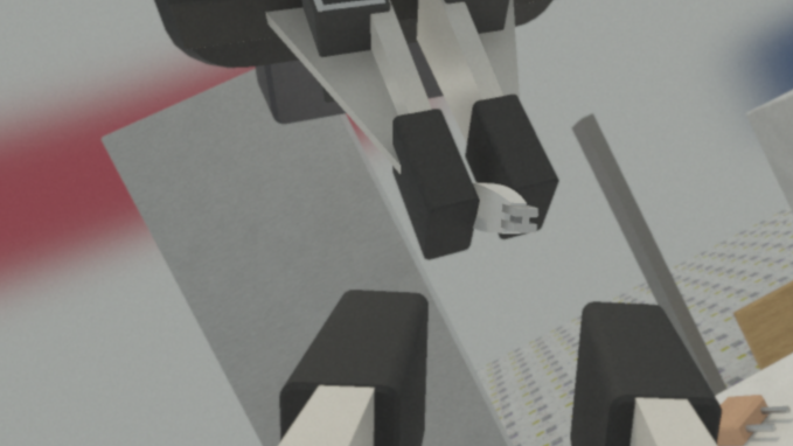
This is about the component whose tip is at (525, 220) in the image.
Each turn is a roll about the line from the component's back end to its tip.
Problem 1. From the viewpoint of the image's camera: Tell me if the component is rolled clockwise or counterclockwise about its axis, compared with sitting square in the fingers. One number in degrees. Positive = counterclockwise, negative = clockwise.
-16
